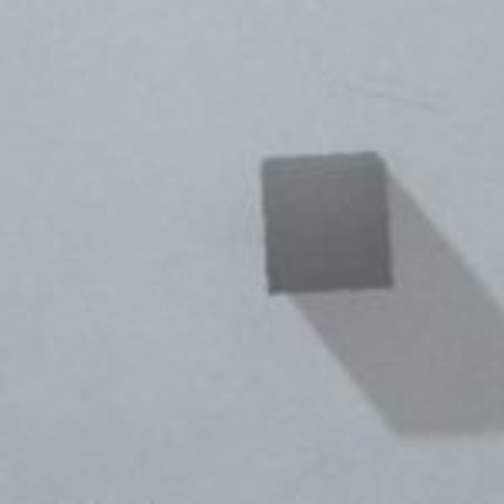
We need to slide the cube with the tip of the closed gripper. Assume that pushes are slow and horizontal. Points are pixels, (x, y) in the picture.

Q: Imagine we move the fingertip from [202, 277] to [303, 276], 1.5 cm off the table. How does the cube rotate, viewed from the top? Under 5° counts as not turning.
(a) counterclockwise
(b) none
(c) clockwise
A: a
